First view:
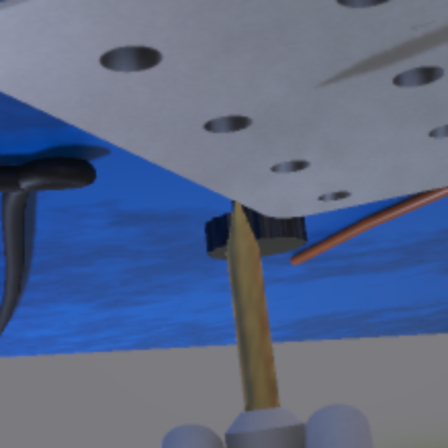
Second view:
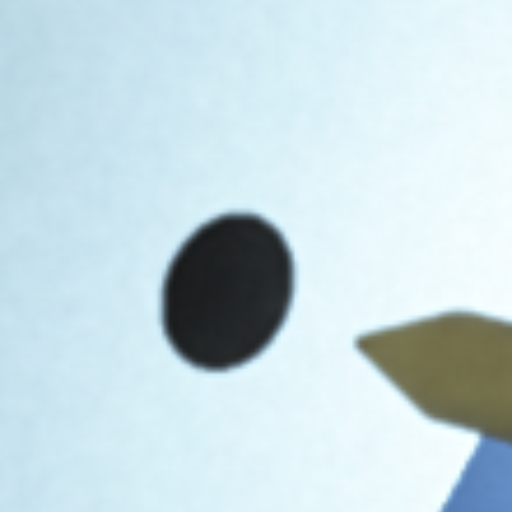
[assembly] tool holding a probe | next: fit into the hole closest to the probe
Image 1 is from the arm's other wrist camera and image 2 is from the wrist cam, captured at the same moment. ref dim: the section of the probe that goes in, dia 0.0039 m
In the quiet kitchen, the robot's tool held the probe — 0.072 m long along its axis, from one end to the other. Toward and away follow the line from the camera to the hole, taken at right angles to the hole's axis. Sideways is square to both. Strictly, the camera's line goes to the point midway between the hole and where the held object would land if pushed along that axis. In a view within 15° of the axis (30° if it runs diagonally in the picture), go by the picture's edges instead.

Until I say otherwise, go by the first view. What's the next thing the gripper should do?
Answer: It's lined up and straight, so push it straight in.
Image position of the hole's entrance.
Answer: (228, 124)
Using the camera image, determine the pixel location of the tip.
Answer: (237, 202)
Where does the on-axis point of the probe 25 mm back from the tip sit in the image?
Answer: (264, 424)
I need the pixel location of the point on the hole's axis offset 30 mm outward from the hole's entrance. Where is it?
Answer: (259, 378)
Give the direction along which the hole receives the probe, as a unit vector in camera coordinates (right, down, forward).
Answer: [-0.13, -0.95, 0.27]
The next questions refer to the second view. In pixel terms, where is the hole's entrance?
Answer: (228, 291)
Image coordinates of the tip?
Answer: (359, 341)
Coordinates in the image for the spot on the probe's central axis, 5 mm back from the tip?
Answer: (438, 362)
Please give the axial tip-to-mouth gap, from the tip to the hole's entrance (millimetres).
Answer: 10 mm
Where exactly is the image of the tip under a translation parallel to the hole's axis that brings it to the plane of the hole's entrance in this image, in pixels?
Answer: (217, 303)
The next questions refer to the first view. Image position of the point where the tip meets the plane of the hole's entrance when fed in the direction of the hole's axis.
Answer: (227, 122)
